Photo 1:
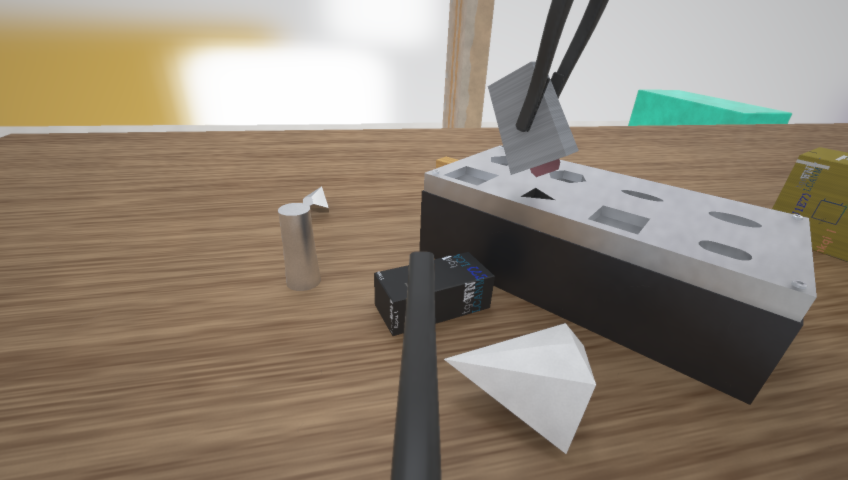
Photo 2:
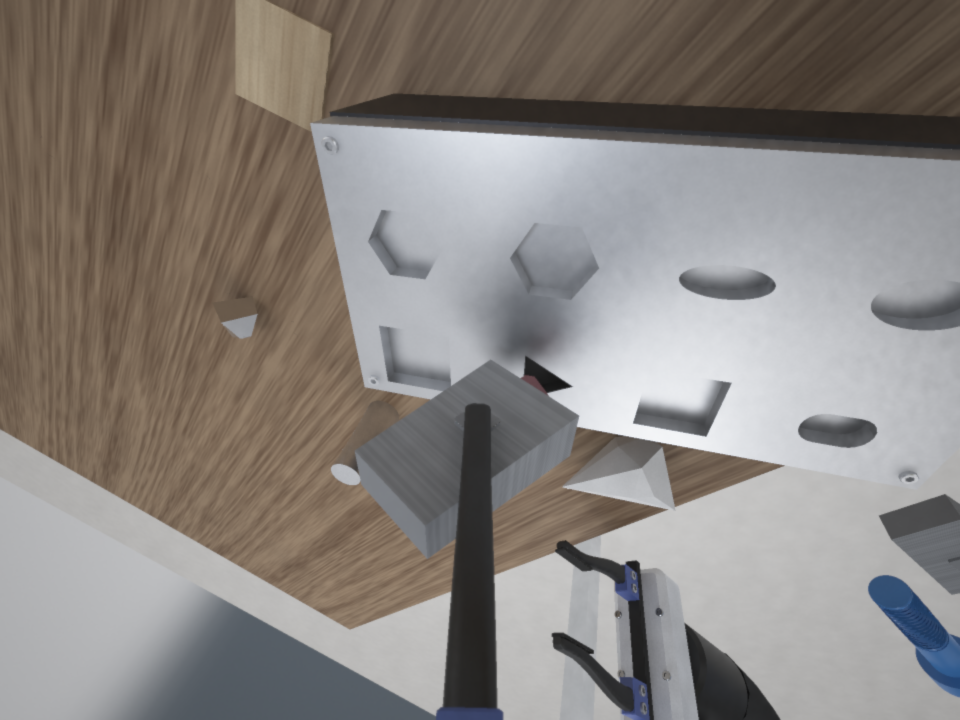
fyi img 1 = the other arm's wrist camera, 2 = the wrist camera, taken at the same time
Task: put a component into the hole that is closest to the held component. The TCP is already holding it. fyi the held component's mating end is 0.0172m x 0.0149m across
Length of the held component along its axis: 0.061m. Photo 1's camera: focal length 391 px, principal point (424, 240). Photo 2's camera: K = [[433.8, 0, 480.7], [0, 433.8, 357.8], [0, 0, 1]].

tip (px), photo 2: (540, 397)
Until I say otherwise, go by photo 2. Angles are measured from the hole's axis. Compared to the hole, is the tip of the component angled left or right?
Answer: Right.
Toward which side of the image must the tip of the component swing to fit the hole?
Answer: Left
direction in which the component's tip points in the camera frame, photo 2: [0.72, -0.39, 0.58]
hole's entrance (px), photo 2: (539, 381)
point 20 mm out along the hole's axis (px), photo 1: (543, 162)
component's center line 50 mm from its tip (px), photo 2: (422, 479)
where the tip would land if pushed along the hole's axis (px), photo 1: (542, 193)
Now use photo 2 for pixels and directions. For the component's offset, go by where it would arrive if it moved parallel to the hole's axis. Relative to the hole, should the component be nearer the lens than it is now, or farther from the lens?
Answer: Farther
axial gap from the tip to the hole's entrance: 13 mm
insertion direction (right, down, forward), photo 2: [0.25, -0.59, 0.77]
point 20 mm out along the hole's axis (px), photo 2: (531, 419)
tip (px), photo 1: (547, 173)
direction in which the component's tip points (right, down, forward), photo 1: [0.34, 0.93, 0.11]
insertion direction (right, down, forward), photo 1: [-0.04, 0.87, 0.48]
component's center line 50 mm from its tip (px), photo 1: (520, 91)
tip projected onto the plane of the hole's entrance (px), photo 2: (546, 373)
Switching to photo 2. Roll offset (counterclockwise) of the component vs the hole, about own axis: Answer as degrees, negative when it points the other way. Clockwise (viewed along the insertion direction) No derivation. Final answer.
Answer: -1
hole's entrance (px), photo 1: (537, 194)
